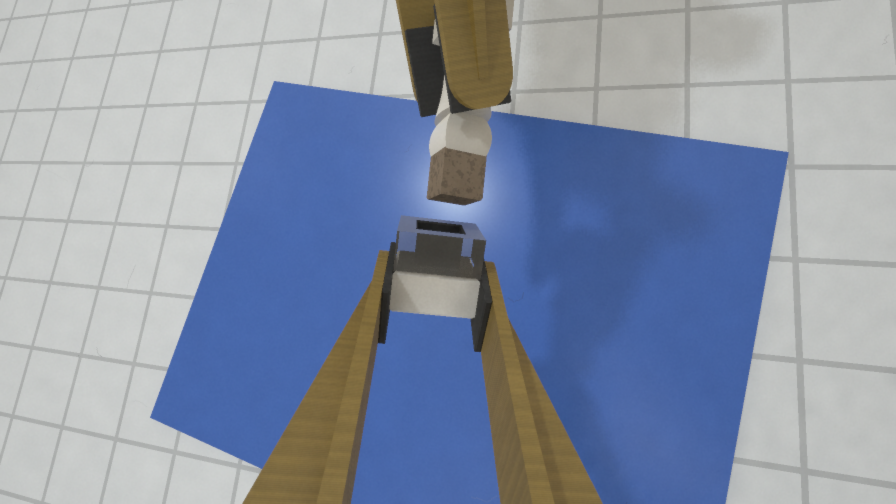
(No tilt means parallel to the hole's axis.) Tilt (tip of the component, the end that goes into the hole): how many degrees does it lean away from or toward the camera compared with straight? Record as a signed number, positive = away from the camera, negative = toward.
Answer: -18°
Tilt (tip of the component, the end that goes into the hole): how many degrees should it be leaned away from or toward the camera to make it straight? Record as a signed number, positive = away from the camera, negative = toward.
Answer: 18°
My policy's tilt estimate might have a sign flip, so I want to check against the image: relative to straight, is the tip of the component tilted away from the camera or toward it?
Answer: The tip is tilted toward the camera.
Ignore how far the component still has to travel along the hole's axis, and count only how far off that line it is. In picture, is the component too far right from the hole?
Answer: Yes
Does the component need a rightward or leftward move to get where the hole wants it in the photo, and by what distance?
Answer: Leftward, 3.3 mm
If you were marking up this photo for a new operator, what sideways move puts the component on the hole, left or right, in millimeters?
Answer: Left, 3.3 mm
